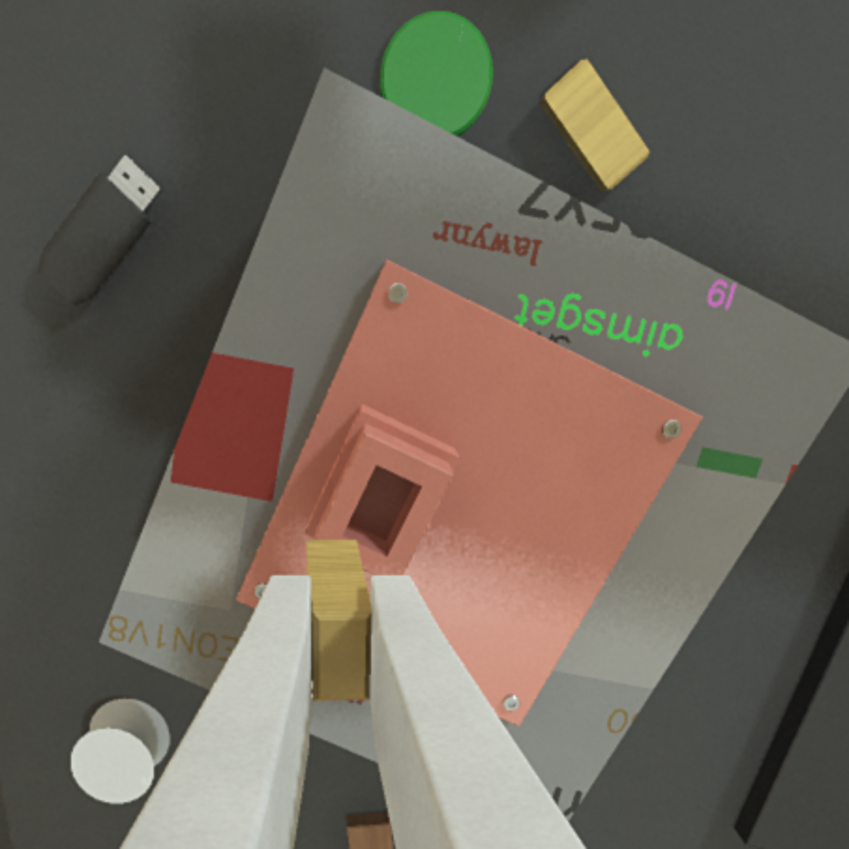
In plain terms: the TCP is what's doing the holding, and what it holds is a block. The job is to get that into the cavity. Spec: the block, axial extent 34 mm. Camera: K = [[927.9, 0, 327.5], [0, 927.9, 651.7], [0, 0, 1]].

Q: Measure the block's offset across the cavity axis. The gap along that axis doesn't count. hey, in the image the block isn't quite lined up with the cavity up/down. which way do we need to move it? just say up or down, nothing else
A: up

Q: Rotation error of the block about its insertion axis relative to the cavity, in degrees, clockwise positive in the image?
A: -24

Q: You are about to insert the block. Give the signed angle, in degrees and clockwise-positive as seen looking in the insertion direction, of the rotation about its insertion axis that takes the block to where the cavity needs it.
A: +24°

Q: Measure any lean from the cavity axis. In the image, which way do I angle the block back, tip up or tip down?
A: Tip down

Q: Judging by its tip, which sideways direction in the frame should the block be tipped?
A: Right

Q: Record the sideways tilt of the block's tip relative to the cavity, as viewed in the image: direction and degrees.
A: Left, 5°

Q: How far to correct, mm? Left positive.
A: -10 mm

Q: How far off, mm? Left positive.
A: 10 mm

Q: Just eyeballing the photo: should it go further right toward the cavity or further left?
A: It should go further right.
